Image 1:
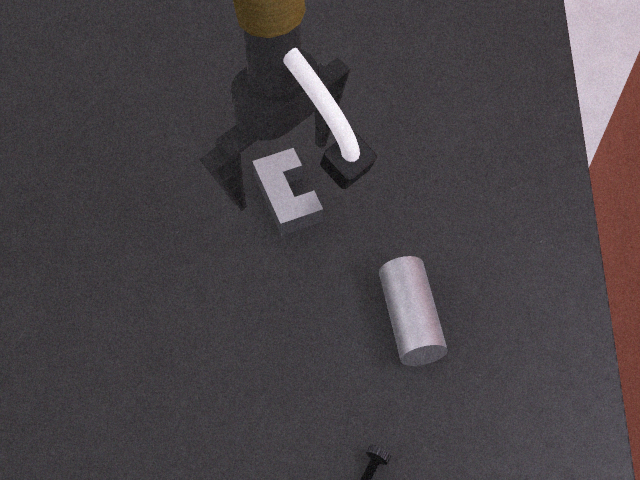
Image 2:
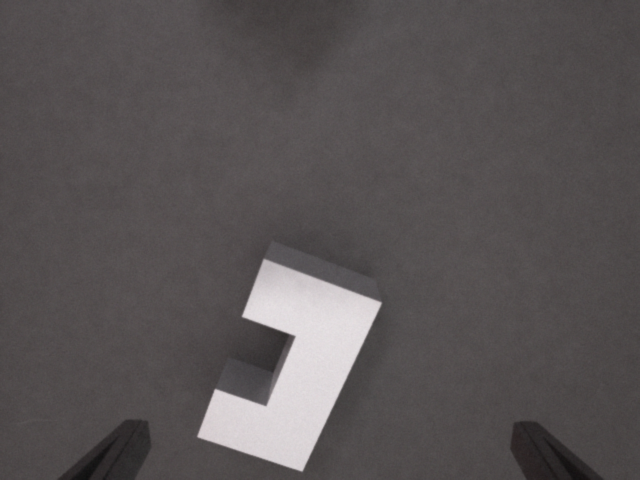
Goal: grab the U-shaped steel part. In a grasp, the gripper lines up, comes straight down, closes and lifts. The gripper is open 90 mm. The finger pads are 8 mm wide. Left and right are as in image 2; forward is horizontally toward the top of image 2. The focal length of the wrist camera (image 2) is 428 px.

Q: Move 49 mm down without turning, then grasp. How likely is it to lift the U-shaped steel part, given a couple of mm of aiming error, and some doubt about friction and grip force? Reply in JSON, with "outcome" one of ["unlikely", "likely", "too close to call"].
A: {"outcome": "too close to call"}
